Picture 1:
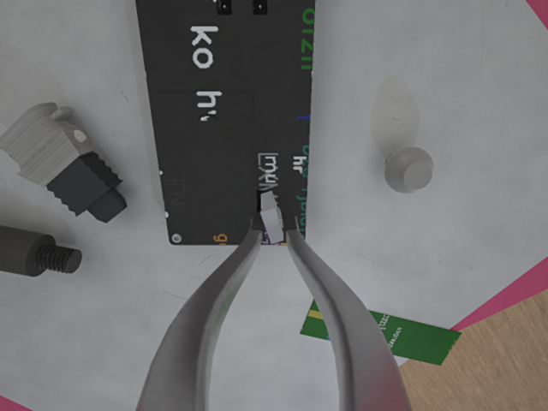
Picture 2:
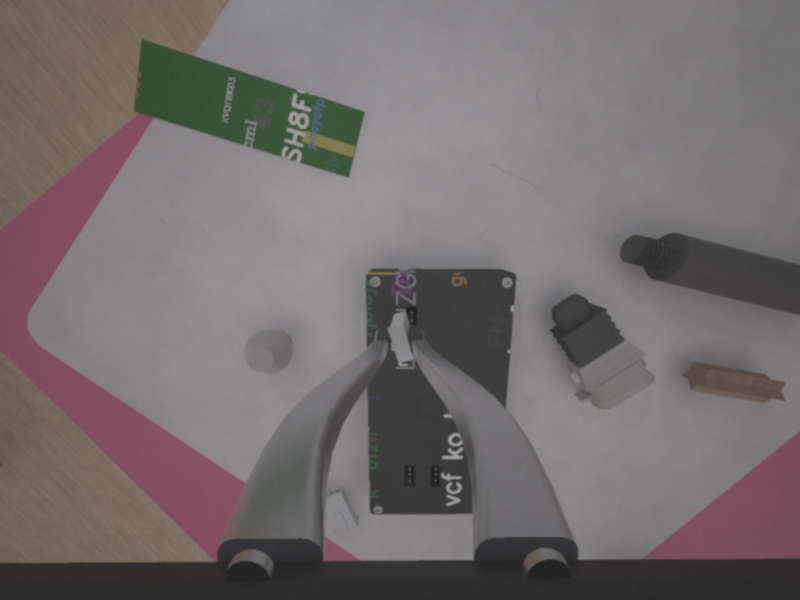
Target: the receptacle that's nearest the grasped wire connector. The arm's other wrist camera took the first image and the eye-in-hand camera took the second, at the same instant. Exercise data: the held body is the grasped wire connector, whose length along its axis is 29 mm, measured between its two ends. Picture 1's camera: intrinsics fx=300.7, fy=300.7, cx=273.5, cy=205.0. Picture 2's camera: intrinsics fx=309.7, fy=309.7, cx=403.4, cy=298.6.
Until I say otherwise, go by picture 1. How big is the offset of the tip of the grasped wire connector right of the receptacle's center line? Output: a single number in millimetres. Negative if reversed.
4.5
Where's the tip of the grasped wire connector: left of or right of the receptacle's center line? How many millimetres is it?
4.5 mm right
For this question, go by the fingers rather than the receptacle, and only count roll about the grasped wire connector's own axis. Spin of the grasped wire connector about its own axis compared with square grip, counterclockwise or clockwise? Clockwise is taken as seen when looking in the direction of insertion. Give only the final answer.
counterclockwise
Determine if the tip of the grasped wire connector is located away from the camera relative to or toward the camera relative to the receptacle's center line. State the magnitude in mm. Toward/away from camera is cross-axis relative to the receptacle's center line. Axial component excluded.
1.4 mm toward
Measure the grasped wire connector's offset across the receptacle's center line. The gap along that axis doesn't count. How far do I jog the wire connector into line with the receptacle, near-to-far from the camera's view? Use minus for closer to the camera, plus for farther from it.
+1.4 mm
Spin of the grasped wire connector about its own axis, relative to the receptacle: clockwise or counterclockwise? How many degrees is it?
17.2° counterclockwise
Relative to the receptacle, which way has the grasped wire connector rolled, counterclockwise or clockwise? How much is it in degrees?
17.2° counterclockwise
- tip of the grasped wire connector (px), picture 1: (270, 204)
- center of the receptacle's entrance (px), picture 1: (262, 203)
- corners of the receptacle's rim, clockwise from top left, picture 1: (256, 190), (268, 190), (268, 215), (256, 215)
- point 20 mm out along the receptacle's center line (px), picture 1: (261, 216)
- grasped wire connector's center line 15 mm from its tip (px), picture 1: (271, 215)
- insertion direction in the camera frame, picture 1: [0.00, -0.36, 0.93]
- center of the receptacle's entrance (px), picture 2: (411, 320)
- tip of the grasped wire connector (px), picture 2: (403, 325)
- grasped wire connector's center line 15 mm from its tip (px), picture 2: (402, 334)
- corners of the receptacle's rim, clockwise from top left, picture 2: (405, 307), (418, 307), (417, 334), (405, 334)
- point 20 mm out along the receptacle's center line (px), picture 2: (413, 331)
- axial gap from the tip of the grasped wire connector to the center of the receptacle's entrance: 5.8 mm
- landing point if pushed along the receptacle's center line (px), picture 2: (403, 322)
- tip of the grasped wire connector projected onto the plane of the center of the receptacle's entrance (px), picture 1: (270, 201)
